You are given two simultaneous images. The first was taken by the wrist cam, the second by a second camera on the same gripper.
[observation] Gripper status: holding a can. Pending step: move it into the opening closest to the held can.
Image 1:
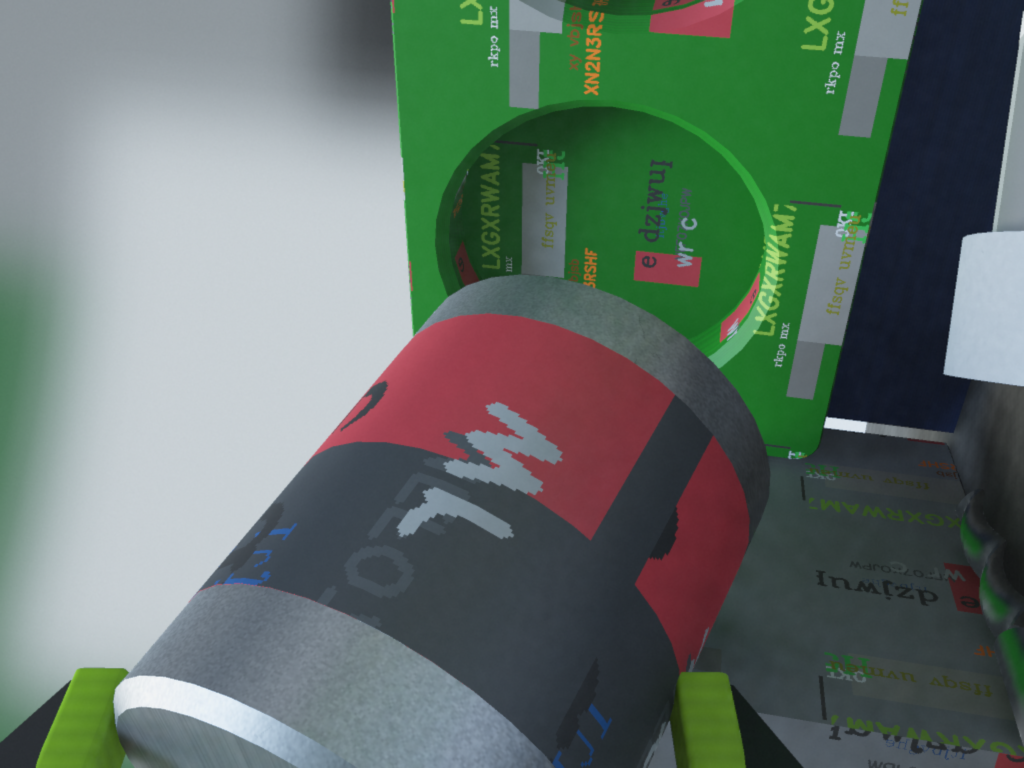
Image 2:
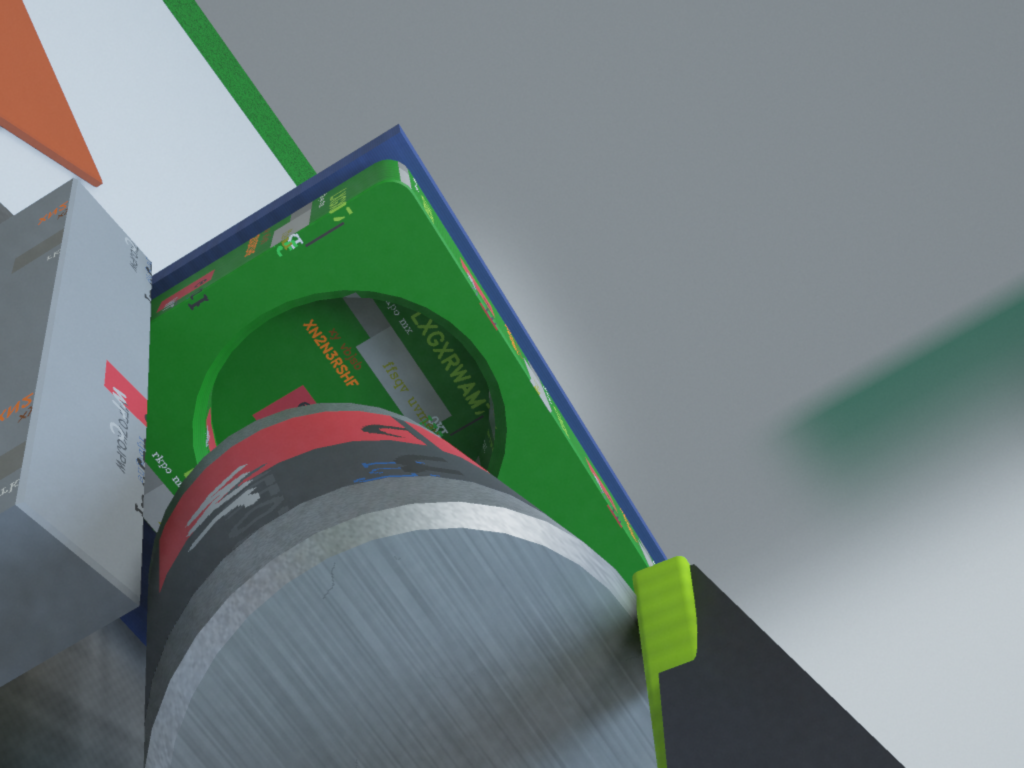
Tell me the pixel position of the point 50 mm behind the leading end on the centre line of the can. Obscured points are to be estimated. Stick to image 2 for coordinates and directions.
[395, 701]
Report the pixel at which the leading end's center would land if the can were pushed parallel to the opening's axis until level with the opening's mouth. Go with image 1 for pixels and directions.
[625, 264]
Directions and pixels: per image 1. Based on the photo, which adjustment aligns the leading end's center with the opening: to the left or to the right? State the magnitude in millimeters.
left, 4.0 mm
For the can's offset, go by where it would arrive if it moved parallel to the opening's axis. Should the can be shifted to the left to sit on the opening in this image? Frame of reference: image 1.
Yes
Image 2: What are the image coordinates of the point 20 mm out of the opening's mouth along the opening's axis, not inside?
[352, 488]
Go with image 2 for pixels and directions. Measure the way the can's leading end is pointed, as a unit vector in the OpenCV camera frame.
[-0.30, -0.13, 0.94]
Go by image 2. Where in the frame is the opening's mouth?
[352, 438]
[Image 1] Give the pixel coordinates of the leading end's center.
[590, 421]
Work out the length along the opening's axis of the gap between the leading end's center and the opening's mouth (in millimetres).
42.4 mm
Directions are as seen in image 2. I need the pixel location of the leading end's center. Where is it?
[329, 571]
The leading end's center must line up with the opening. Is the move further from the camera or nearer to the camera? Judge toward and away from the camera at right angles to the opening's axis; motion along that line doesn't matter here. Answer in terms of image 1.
further
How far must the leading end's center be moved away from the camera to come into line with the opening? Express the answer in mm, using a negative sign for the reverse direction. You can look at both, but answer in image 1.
0.7
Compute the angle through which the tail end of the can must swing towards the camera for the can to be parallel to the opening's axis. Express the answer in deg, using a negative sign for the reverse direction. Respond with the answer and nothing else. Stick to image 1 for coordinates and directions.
10
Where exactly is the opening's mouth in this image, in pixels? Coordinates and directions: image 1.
[601, 262]
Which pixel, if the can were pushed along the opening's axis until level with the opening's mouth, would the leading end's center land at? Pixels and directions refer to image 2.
[335, 449]
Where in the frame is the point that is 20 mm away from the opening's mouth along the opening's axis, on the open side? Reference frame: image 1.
[584, 328]
